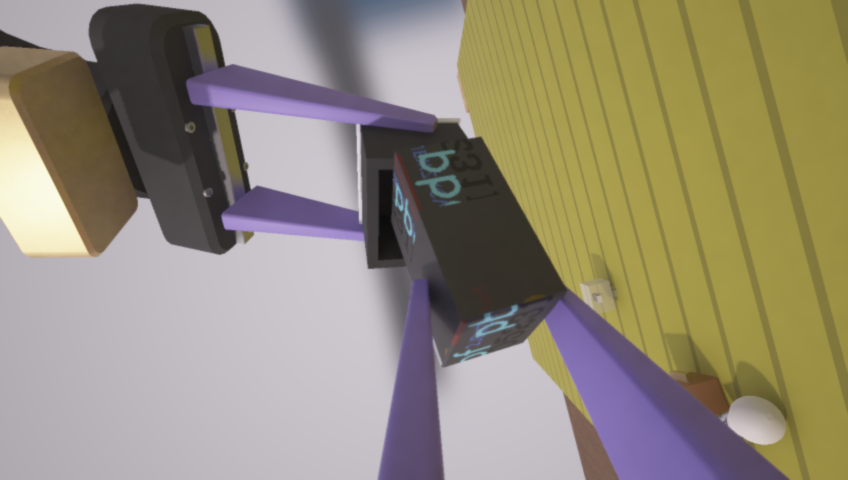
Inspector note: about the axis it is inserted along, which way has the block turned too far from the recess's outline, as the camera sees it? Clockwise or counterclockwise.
counterclockwise
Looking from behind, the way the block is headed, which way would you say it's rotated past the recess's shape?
Counterclockwise.
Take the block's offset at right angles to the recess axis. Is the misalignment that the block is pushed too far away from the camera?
No
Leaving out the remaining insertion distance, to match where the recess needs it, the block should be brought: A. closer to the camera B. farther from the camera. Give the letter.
B
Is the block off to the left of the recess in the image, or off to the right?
It's off to the right.
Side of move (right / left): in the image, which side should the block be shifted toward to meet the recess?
Left
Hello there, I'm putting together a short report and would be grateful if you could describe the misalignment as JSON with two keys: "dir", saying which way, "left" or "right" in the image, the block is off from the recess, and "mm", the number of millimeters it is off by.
{"dir": "right", "mm": 9}
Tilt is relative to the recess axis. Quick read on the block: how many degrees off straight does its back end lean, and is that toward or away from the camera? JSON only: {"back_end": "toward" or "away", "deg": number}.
{"back_end": "away", "deg": 22}
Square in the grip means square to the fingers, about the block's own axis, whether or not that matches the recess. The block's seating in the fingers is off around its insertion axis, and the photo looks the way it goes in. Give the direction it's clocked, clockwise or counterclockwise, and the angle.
clockwise, 6°
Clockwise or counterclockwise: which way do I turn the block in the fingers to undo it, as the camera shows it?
counterclockwise
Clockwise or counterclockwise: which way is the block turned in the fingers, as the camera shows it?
clockwise
